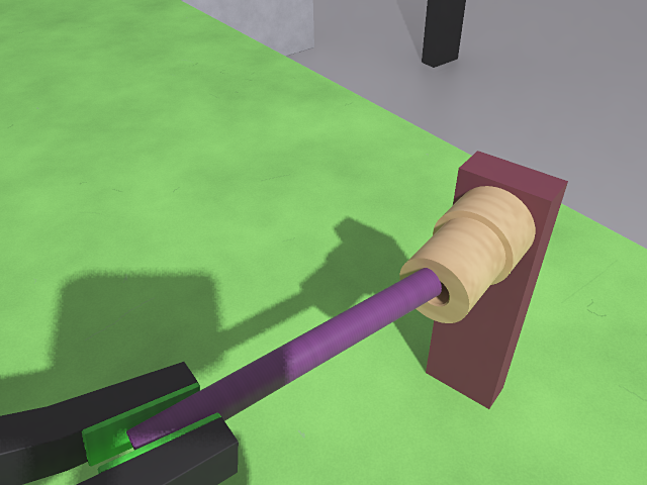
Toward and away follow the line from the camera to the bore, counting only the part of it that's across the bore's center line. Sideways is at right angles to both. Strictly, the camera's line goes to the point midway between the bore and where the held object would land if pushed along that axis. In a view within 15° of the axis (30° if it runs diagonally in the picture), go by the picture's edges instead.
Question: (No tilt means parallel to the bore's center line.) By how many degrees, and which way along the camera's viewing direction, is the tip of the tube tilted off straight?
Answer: 6.1° toward the camera
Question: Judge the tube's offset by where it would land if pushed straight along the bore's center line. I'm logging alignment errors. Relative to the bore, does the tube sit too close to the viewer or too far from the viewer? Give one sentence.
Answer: It sits too close to the viewer.
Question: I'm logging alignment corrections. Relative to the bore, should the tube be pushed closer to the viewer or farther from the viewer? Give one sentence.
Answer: It should be pushed farther from the viewer.
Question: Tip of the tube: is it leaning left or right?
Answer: Right.
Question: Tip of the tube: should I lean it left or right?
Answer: Left.
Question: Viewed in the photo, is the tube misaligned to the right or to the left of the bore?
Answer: Left
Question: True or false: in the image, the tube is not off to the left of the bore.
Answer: False
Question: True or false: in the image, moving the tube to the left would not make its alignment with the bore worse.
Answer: False
